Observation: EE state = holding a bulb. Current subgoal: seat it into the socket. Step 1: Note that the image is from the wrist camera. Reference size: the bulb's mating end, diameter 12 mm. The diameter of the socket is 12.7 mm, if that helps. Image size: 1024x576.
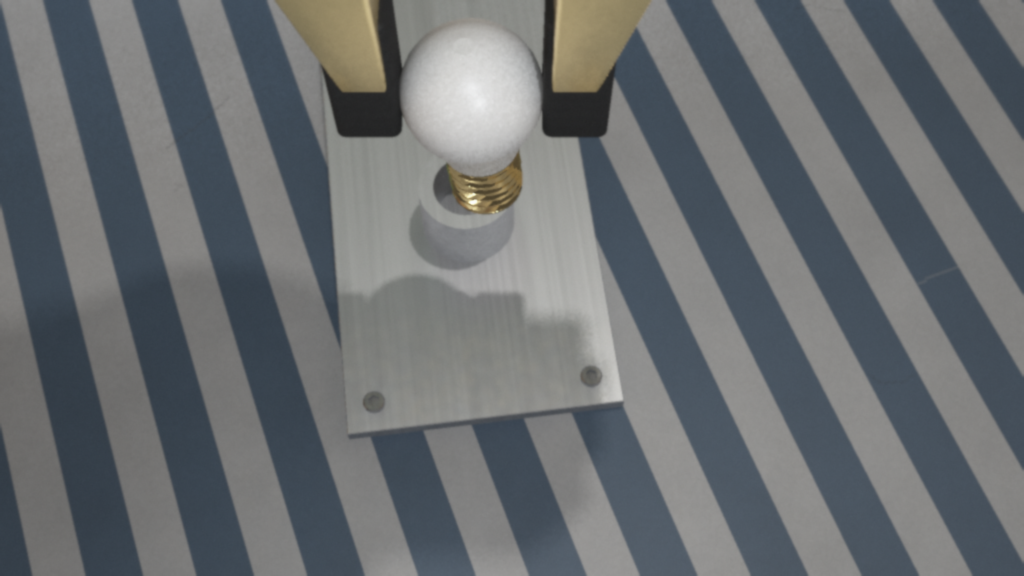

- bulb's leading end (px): [487, 185]
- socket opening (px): [466, 185]
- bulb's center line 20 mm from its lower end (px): [475, 113]
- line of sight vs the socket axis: 30 deg
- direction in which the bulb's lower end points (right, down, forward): [0.08, 0.46, 0.88]
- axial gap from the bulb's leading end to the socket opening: 27.7 mm
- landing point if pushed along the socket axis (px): [490, 259]
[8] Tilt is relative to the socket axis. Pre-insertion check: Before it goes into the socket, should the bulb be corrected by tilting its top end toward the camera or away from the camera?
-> Its top end should be tilted 3° toward the camera.
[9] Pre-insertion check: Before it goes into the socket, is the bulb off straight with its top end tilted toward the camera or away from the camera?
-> Its top end is tilted 3° away from the camera.
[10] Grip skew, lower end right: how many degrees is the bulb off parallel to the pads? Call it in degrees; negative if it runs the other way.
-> 4
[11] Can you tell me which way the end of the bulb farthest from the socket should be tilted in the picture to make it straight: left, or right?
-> Right
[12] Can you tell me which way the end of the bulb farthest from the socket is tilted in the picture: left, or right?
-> Left
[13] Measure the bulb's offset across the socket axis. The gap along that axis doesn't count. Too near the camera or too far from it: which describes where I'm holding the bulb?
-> Too near the camera.
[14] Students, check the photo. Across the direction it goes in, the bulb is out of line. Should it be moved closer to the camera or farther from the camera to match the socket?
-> Farther
